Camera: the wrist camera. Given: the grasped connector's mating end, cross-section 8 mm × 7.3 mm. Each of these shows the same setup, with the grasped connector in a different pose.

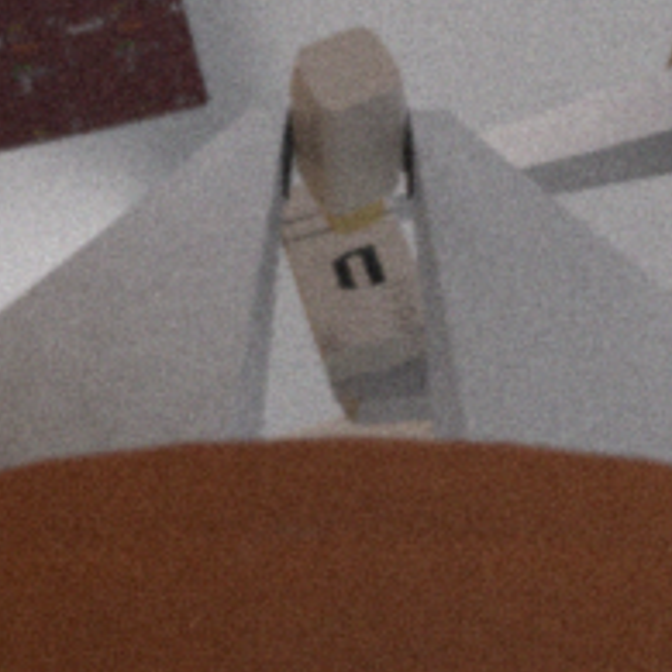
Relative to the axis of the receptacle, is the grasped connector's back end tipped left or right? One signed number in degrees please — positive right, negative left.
6
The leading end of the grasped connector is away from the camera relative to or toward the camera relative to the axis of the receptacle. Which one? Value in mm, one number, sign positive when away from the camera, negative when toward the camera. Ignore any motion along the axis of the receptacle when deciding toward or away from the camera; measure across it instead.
2
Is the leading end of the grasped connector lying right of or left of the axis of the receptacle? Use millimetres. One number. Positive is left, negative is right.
-1
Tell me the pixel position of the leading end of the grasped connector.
(348, 212)
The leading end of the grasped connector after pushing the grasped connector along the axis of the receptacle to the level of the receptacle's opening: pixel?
(359, 261)

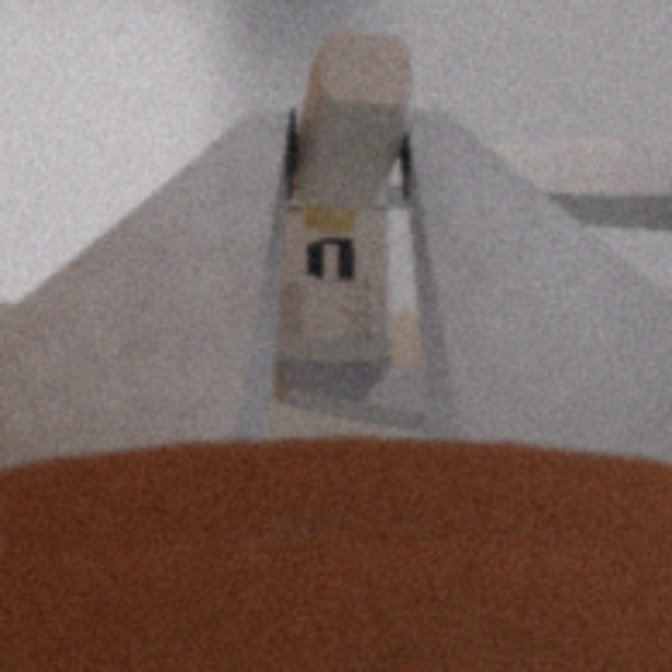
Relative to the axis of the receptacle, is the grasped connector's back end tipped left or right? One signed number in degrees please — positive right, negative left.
8
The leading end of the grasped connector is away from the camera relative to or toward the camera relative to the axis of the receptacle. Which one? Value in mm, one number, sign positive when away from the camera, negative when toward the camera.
3
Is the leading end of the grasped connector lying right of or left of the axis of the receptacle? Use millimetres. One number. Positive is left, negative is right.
0
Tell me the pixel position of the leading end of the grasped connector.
(327, 212)
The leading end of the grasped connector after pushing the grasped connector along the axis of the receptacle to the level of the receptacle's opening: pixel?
(328, 244)

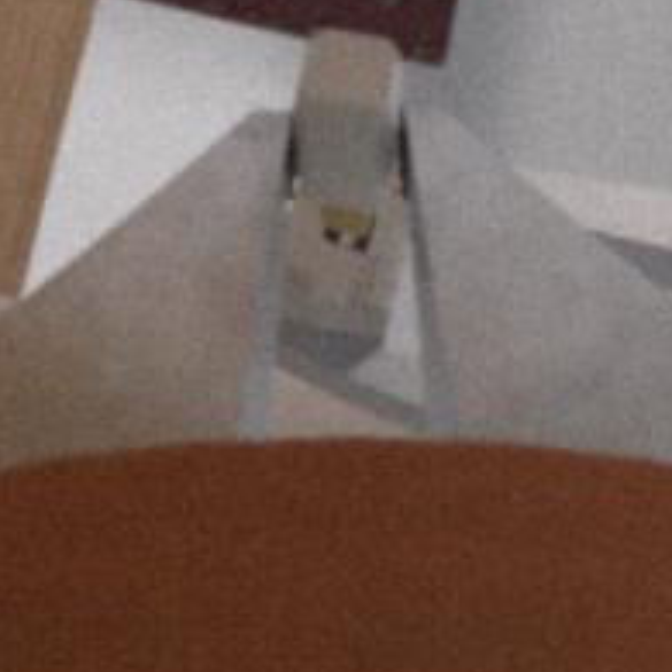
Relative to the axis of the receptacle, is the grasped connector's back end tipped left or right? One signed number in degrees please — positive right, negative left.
-2
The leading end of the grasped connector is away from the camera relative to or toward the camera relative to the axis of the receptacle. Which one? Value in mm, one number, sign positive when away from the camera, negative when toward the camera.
-3
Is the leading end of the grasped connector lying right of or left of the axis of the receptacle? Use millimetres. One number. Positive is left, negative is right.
0
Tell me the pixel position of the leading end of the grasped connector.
(348, 212)
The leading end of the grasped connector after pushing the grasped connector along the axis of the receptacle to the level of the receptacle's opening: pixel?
(345, 244)

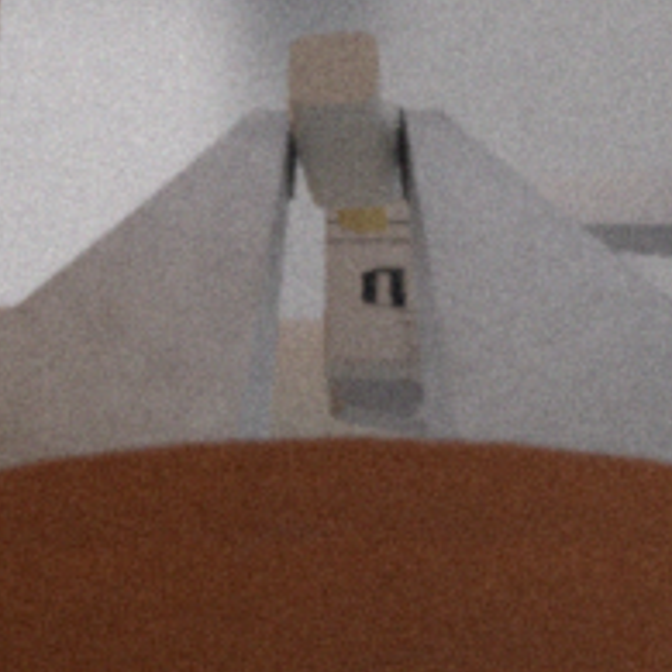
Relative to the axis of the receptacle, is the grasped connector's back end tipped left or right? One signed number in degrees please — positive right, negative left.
-7
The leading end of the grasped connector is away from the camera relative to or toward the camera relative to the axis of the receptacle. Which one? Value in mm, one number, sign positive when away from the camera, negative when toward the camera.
-1
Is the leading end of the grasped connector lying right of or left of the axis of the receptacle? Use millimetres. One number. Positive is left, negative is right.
4
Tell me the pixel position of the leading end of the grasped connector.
(364, 211)
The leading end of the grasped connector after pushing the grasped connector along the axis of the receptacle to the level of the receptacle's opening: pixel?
(362, 291)

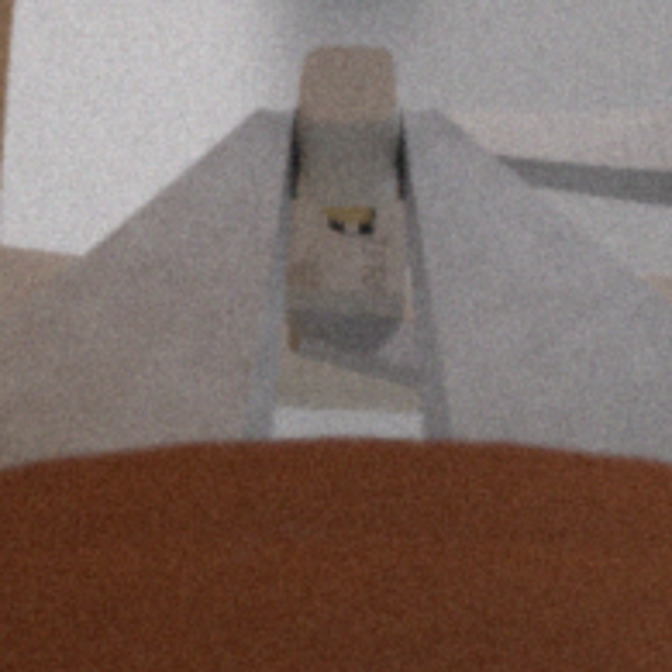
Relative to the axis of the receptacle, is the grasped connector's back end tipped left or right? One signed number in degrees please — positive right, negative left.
1
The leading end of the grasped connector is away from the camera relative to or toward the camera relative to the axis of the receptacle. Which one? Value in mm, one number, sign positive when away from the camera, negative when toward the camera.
-3
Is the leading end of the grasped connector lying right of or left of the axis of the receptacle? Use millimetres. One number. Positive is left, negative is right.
1
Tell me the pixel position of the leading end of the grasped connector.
(346, 199)
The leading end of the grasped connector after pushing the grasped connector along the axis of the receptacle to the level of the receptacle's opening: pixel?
(346, 227)

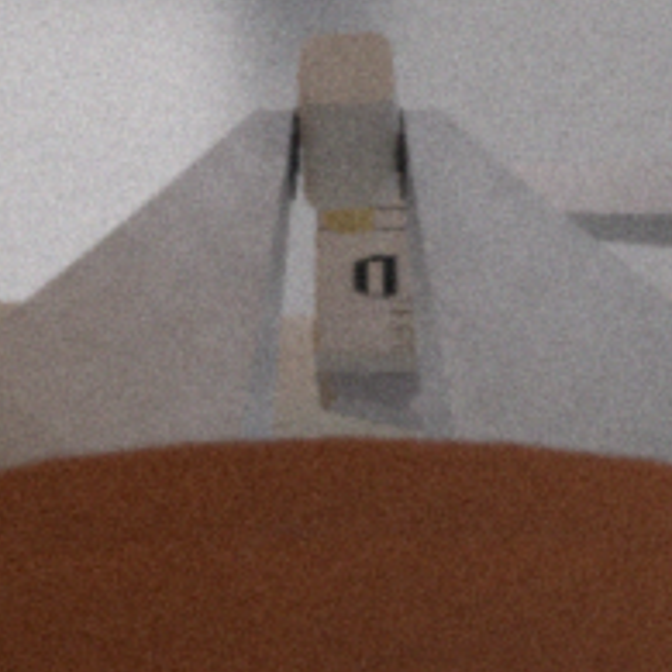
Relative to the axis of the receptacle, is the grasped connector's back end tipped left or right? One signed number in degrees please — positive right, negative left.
0
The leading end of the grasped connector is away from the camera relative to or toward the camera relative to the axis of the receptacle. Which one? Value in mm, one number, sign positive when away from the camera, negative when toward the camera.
0
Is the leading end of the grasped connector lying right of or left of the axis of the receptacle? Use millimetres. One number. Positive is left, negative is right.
5
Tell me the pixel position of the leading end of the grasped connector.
(347, 212)
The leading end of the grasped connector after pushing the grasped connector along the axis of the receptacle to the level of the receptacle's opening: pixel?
(347, 276)

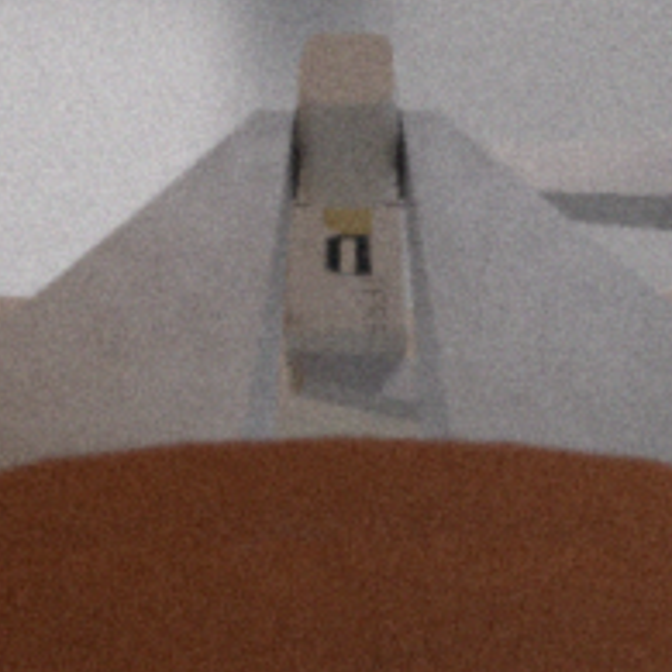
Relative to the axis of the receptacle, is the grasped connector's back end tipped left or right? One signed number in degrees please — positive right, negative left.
0
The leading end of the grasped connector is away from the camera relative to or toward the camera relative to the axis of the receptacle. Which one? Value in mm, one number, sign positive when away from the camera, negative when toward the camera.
0
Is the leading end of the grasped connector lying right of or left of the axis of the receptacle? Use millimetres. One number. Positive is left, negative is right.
0
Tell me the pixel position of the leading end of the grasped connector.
(348, 212)
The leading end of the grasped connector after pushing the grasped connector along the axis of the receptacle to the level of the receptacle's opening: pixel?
(348, 253)

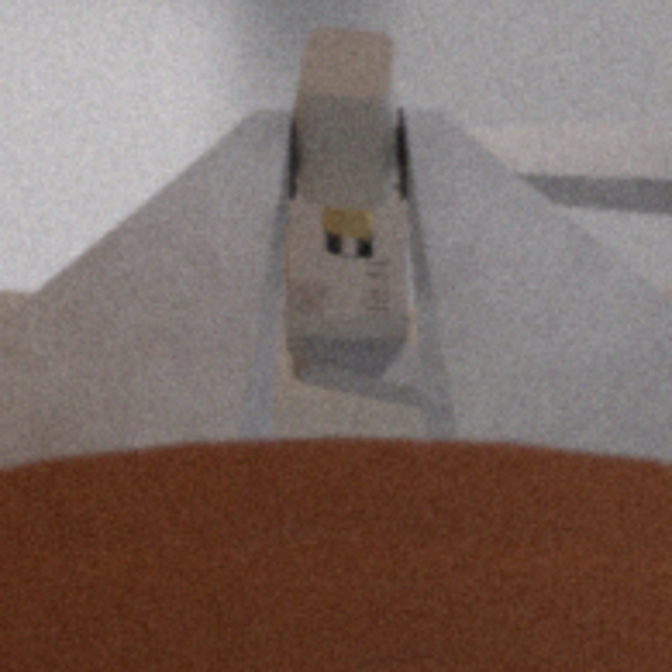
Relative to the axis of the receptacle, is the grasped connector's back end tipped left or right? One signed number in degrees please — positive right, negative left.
0
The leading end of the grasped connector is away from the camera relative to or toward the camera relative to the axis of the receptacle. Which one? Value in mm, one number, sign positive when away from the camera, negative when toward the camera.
-2
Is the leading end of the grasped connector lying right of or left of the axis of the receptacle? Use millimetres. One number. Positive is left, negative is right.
0
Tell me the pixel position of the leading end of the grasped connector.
(348, 216)
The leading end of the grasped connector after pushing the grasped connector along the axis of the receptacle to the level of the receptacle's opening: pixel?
(348, 246)
